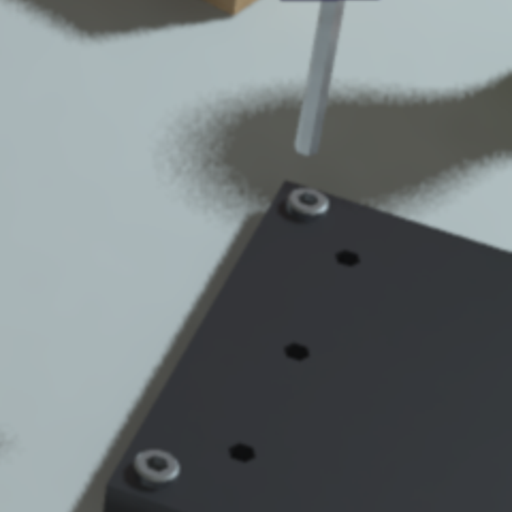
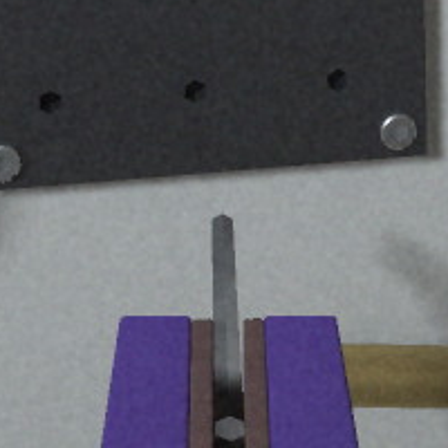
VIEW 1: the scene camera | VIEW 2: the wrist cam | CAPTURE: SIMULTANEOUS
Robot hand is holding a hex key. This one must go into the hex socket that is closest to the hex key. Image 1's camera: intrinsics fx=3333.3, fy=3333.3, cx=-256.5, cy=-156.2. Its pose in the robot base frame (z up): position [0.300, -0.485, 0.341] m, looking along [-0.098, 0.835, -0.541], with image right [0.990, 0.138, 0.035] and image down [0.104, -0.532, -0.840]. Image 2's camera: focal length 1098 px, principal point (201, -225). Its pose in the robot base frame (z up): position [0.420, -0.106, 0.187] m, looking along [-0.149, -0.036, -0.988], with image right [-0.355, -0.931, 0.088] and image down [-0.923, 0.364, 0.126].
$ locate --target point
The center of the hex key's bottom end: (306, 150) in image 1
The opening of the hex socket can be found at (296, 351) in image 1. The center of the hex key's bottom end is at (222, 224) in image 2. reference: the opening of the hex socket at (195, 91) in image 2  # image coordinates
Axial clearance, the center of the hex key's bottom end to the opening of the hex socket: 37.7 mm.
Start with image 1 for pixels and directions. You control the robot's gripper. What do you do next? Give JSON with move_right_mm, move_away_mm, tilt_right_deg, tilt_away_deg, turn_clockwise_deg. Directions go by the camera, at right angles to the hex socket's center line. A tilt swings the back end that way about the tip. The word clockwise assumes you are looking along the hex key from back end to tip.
{"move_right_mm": 3.4, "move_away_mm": -0.3, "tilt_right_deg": -1, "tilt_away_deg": -5, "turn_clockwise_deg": -2}
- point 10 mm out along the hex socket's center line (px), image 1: (305, 301)
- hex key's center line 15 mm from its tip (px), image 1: (321, 63)
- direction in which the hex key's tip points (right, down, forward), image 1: [-0.07, 0.88, 0.47]
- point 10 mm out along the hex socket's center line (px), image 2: (200, 116)
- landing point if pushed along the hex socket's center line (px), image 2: (199, 109)
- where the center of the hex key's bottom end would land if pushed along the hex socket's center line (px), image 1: (274, 346)
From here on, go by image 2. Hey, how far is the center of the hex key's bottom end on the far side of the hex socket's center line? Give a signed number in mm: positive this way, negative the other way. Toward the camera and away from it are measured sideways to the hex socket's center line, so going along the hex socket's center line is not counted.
3
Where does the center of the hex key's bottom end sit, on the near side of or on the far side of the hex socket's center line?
far side
